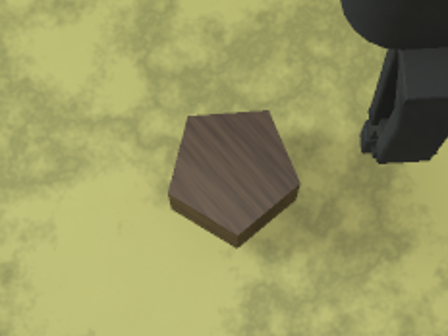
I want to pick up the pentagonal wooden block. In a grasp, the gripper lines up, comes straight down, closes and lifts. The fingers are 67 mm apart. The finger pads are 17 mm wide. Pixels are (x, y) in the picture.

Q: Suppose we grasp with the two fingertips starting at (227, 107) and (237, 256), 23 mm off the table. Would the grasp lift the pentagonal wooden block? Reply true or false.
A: true
